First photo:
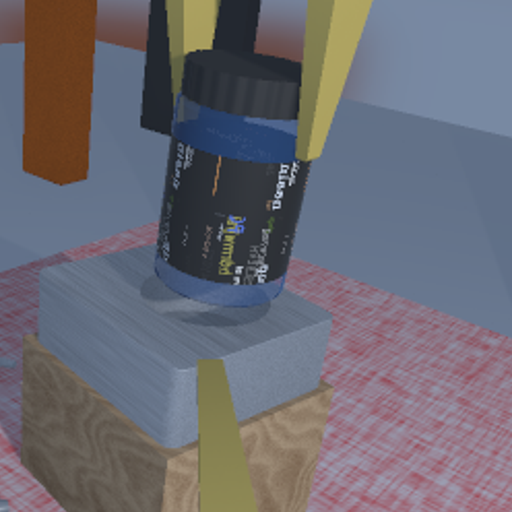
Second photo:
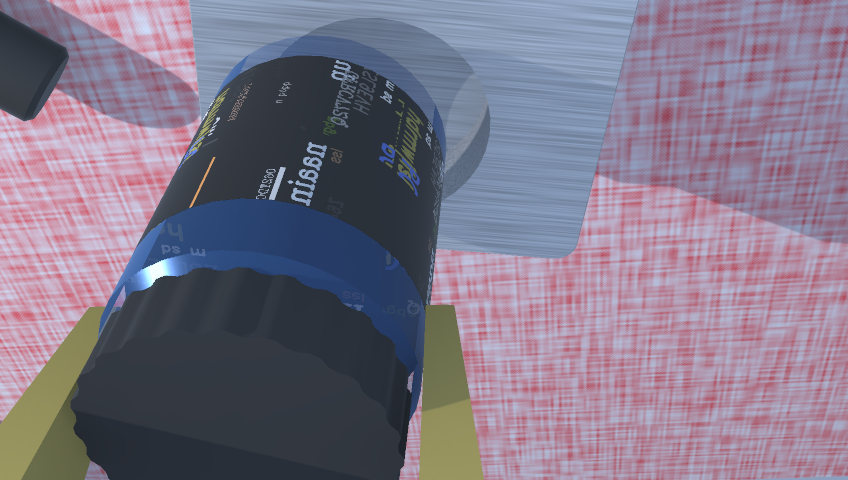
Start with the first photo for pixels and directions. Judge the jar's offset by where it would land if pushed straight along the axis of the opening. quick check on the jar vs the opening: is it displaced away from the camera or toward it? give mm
toward the camera, 8.5 mm

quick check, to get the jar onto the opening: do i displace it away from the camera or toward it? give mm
away from the camera, 8.5 mm

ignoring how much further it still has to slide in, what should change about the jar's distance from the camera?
make it farther

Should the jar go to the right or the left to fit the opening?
It should go to the left.

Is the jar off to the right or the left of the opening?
It's off to the right.

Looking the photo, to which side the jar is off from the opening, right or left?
Right

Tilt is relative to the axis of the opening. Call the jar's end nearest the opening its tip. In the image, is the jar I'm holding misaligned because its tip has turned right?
No

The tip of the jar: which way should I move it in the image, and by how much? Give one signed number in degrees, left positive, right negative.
-2°

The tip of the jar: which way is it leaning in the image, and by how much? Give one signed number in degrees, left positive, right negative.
2°
